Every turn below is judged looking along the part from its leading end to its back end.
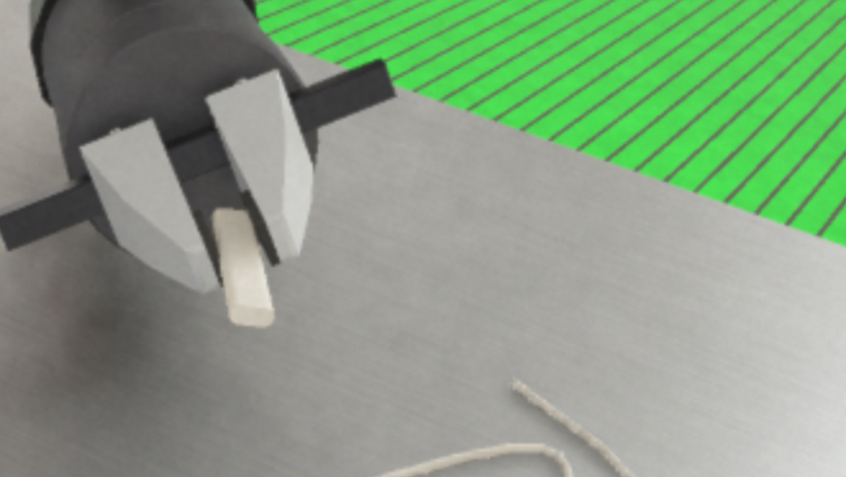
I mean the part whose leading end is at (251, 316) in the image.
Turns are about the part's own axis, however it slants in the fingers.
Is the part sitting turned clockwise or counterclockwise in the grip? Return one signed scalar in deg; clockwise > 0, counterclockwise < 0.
29
